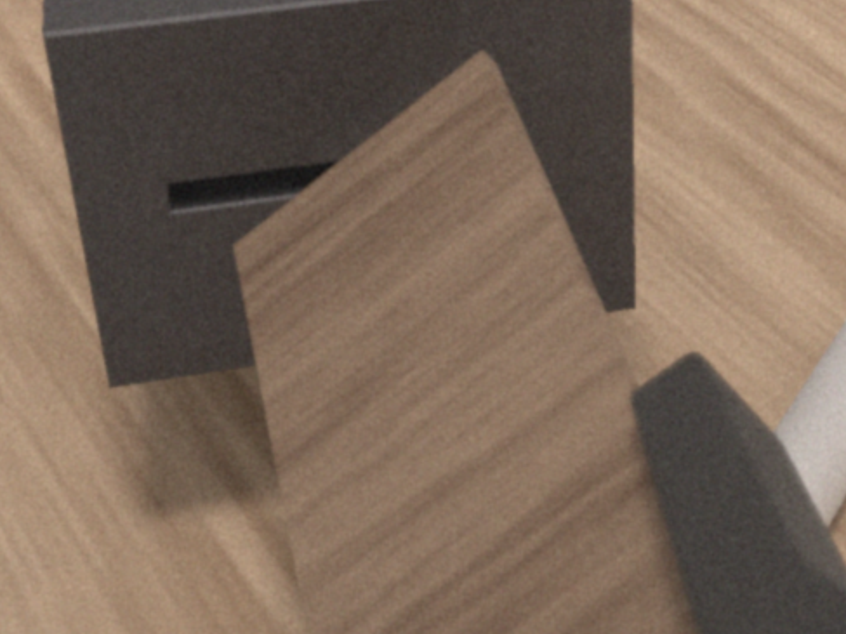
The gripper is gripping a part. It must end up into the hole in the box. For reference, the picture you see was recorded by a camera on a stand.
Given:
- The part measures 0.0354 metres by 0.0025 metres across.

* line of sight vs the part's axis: 33°
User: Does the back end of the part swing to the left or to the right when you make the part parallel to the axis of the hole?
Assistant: left
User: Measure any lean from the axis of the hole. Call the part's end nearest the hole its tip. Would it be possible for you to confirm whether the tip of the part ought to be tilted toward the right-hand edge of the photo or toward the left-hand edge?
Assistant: It ought to be tilted toward the right-hand edge.
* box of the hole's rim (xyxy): [167, 142, 489, 212]
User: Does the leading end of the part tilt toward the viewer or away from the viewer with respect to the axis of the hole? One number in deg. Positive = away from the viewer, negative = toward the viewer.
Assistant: -1
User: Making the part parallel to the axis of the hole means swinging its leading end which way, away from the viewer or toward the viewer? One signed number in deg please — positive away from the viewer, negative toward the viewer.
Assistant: 1
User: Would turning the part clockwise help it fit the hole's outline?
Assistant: Yes.
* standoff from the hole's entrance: 7.5 mm
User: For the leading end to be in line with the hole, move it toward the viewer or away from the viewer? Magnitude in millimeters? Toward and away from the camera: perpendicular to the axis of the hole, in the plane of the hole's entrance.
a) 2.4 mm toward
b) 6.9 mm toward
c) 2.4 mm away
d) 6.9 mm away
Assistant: d
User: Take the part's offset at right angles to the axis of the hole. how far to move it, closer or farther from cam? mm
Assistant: farther, 6.9 mm
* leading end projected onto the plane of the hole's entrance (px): x=355, y=119
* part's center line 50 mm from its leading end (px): x=454, y=449
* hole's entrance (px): x=331, y=176
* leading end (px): x=363, y=154
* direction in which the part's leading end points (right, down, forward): [-0.27, -0.51, 0.81]
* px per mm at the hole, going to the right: 8.8
